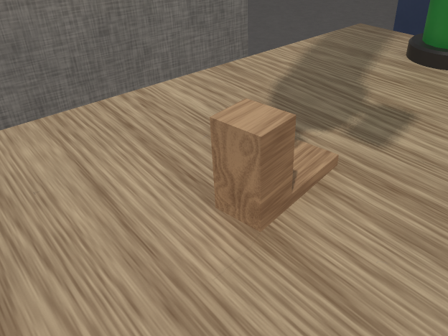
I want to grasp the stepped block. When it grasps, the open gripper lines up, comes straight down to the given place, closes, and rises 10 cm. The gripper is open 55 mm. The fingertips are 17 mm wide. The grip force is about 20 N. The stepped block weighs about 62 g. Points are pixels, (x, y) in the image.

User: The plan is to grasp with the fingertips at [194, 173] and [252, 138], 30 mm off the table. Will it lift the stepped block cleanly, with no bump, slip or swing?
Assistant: Yes
